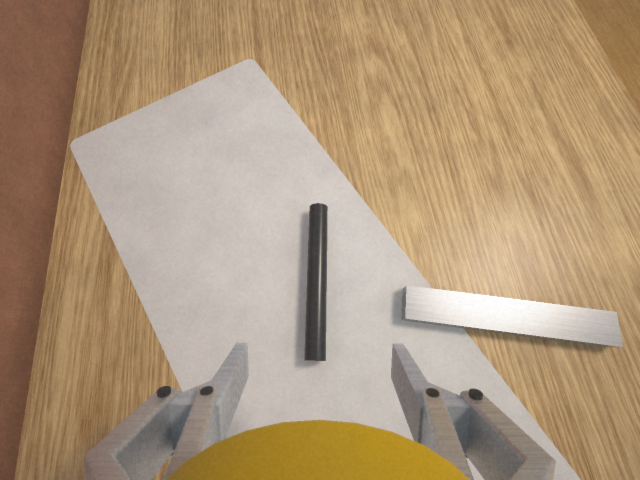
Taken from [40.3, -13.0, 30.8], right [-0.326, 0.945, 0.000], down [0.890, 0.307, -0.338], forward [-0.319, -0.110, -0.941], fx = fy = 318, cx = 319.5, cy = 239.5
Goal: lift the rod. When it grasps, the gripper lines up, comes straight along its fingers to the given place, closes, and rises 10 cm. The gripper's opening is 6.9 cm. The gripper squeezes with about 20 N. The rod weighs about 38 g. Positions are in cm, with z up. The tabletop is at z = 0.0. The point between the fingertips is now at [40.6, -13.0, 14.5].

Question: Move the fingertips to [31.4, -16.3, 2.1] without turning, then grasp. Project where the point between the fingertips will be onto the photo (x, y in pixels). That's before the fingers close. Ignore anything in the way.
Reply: [318, 248]

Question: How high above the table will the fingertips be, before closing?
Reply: 2.1 cm

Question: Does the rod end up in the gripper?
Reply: No

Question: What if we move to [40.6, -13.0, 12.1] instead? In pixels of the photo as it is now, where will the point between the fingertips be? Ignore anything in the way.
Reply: [319, 359]

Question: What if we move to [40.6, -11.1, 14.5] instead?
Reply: [356, 373]

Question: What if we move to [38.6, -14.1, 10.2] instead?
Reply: [313, 321]

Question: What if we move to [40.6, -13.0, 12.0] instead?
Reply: [319, 359]
